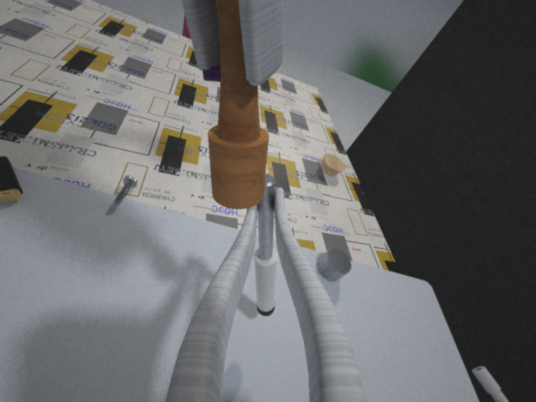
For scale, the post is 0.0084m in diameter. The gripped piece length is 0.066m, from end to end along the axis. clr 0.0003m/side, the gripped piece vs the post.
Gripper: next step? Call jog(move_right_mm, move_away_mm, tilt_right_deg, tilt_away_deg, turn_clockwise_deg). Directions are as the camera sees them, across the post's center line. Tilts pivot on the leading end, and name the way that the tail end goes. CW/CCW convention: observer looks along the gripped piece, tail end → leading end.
jog(11.5, 14.8, -5, -7, 0)
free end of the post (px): (265, 178)
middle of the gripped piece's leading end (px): (238, 193)
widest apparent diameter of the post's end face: 14 px
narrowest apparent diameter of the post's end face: 9 px
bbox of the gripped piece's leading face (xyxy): [212, 179, 263, 209]
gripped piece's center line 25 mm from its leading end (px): (238, 129)
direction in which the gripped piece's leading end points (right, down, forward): [-0.08, 0.78, 0.63]

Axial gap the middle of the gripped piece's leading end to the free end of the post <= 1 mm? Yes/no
no
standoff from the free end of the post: 5.9 mm
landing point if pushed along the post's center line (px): (239, 204)
